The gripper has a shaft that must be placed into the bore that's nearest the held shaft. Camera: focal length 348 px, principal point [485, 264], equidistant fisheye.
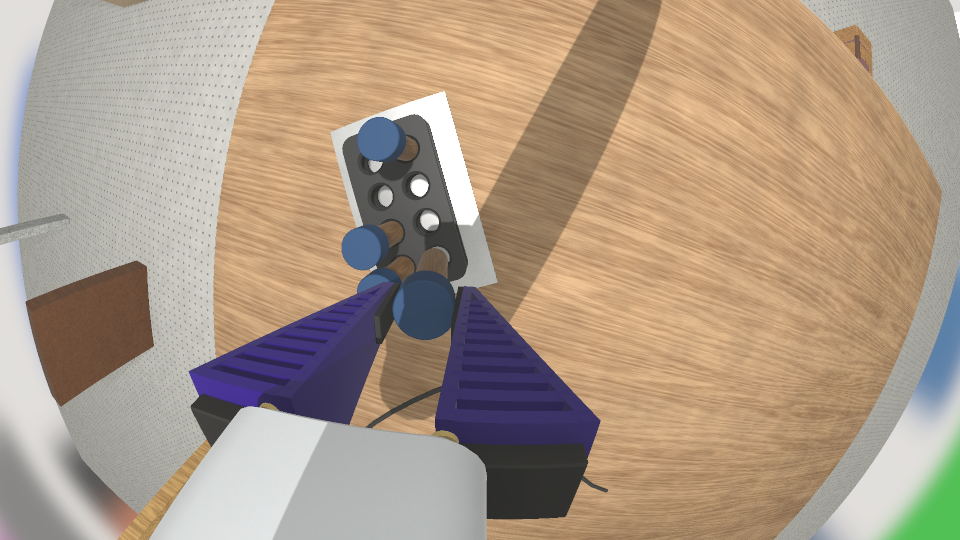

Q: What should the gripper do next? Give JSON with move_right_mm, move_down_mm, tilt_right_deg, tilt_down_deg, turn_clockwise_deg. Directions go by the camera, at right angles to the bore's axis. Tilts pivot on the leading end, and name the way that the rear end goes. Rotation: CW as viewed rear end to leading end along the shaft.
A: {"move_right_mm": -3.3, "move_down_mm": 6.0, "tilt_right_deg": -7, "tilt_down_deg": 1, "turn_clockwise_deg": 0}
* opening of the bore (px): [437, 258]
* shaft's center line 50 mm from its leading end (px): [429, 282]
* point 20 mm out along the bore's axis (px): [433, 265]
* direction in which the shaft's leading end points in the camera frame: [-0.10, -0.22, 0.97]

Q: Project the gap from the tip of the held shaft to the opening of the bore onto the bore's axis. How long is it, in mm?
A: Unclear at this size: about 24 to 51 mm. A closer look would help.
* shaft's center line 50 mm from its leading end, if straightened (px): [418, 283]
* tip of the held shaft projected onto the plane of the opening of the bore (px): [441, 250]
